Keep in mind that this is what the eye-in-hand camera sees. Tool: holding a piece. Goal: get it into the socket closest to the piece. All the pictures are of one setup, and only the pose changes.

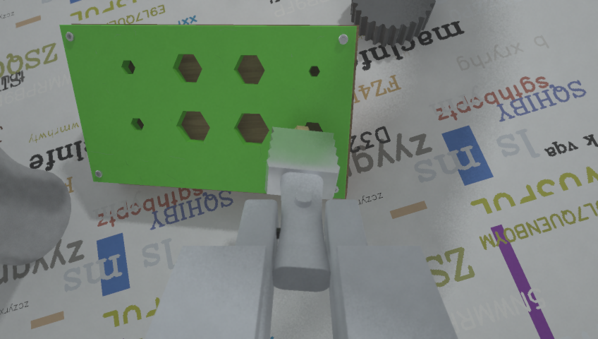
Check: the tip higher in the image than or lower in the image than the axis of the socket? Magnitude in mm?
lower, 0.3 mm
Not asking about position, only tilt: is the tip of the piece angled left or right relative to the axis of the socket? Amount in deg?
left, 7°
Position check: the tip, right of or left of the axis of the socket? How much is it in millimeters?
left, 5.0 mm
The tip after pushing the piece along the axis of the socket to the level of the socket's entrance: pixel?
[302, 132]

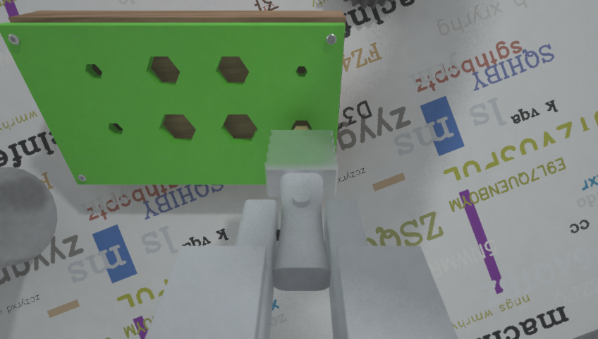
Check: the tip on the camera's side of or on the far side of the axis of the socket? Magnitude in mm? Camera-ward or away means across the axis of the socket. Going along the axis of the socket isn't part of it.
0.0 mm
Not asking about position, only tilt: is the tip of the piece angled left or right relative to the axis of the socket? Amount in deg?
0°
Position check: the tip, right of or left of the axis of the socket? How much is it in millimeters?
0.0 mm
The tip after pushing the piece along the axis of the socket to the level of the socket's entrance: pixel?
[301, 129]

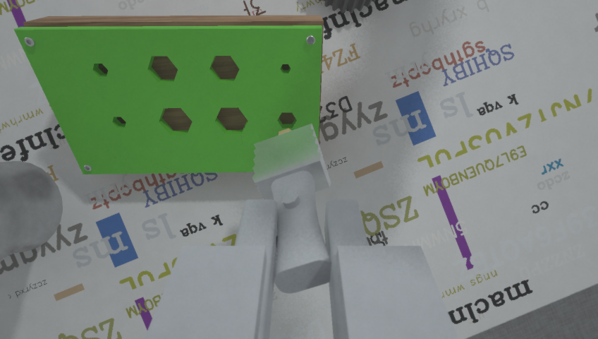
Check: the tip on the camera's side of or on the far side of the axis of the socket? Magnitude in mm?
camera's side, 2.8 mm
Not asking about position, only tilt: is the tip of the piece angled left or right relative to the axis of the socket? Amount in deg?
left, 4°
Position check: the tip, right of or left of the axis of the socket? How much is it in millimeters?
right, 0.1 mm
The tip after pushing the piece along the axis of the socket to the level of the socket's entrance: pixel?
[287, 116]

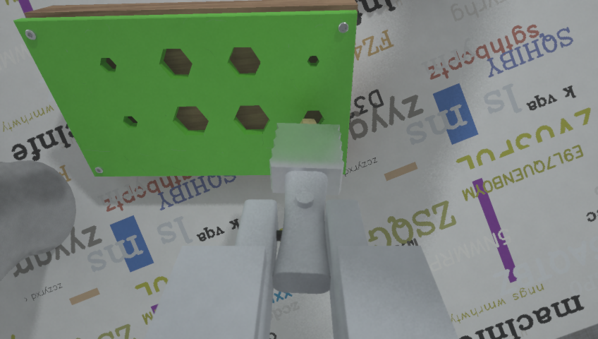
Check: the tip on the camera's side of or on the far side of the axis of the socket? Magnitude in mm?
camera's side, 0.2 mm
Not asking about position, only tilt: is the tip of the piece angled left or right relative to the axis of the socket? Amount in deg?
right, 1°
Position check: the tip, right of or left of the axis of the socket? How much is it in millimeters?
left, 2.5 mm
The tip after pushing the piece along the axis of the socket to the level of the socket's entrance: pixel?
[308, 119]

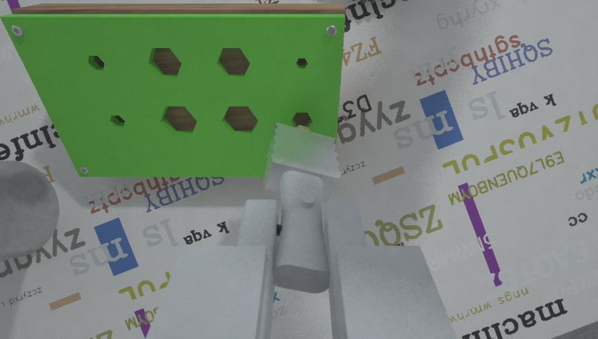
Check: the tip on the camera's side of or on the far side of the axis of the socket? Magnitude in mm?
far side, 2.6 mm
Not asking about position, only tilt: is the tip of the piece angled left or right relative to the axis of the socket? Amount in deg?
0°
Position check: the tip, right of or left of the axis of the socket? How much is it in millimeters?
left, 0.1 mm
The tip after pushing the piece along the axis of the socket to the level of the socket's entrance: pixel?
[301, 126]

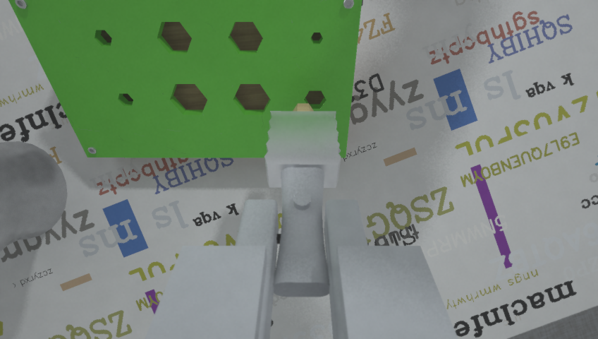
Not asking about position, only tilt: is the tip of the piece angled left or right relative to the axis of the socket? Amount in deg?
right, 1°
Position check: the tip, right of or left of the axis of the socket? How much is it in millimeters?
left, 5.8 mm
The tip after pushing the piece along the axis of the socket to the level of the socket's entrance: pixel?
[303, 100]

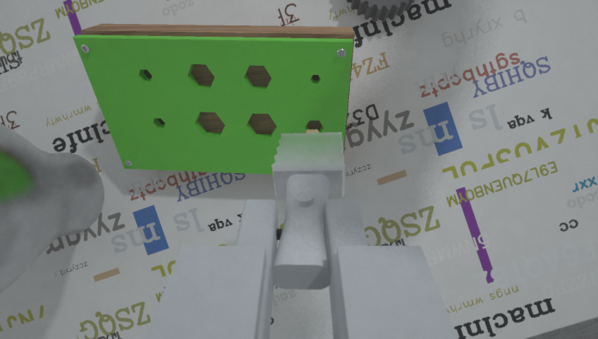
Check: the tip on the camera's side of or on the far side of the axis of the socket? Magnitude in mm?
camera's side, 9.5 mm
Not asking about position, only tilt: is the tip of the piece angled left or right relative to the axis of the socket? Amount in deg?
0°
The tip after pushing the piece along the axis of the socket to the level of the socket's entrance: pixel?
[314, 112]

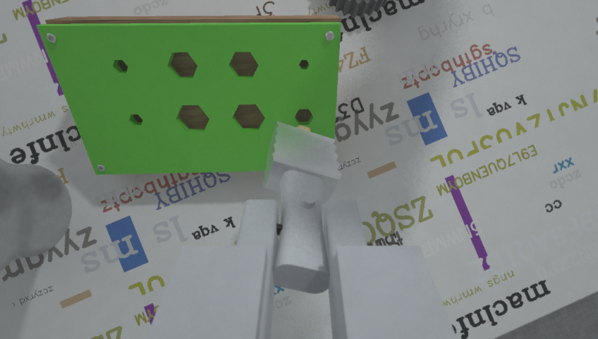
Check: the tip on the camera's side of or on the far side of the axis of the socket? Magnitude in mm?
camera's side, 2.1 mm
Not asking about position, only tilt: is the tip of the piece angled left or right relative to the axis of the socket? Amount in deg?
right, 3°
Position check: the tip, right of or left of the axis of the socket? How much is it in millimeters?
left, 2.2 mm
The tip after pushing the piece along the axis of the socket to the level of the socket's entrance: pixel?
[299, 114]
